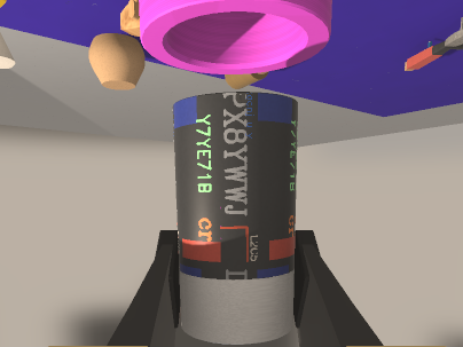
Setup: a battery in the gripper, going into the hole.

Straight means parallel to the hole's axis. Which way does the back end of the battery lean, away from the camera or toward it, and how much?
Away from the camera, 2 degrees.

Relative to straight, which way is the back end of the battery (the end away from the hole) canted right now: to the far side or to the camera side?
Far side

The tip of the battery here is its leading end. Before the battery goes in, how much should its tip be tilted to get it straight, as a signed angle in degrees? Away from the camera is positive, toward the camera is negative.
+2°
